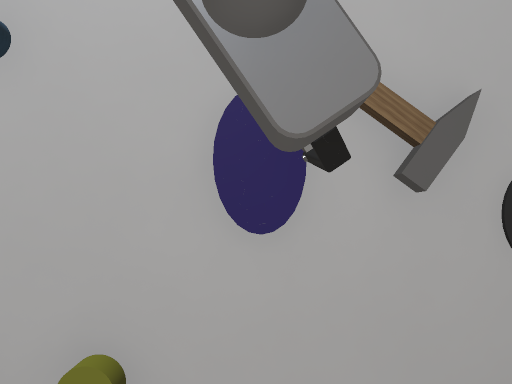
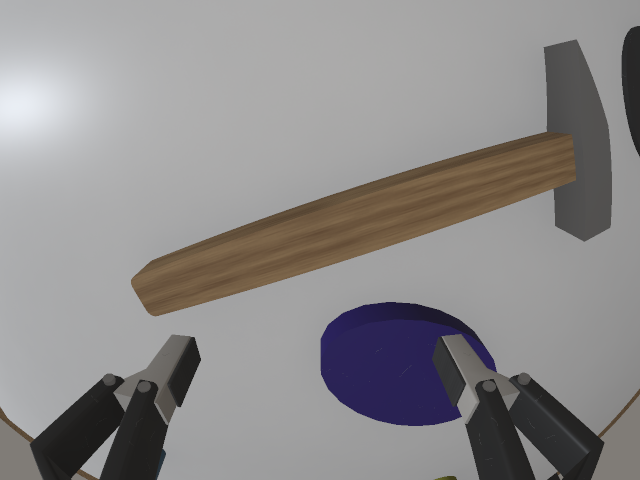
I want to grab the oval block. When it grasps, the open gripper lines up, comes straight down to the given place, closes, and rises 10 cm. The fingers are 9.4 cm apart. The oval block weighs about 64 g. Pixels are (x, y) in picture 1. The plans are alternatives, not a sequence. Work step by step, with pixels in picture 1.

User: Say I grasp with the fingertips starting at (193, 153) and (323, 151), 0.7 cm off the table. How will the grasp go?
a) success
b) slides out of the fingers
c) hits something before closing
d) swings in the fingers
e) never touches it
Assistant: Way in: clear.
The fingers overlap it by 0.6 cm from their tips.
Width at the pads: 6.6 cm
Once gripped, the pads press on it about 5° from head-on.
Weight: about 64 g
Center of mass: (259, 160), 0.6 cm horizontally from the middle of where it's gripped
The pads can hold that.
Answer: a

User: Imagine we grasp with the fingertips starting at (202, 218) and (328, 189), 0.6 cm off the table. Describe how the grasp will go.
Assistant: Way in: clear.
The fingers overlap it by 0.7 cm from their tips.
Width at the pads: 5.8 cm
Once gripped, the pads press on it about 20° from head-on.
Weight: about 64 g
Center of mass: (259, 160), 3.1 cm horizontally from the middle of where it's gripped
The pads can hold that.
Answer: It's held firmly, and lifts cleanly.
